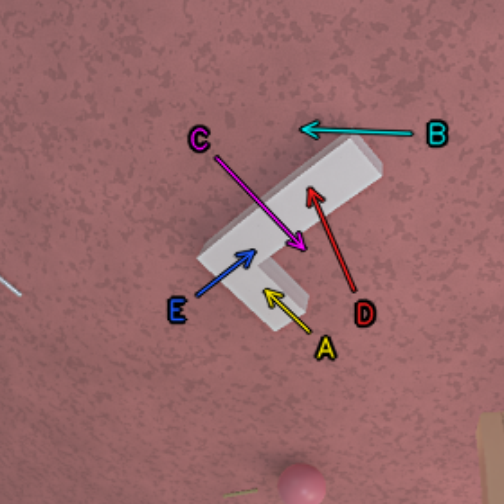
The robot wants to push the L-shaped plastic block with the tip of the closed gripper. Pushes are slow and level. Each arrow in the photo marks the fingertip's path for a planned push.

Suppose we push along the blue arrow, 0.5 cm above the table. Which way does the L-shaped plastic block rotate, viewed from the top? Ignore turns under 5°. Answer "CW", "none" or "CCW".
none
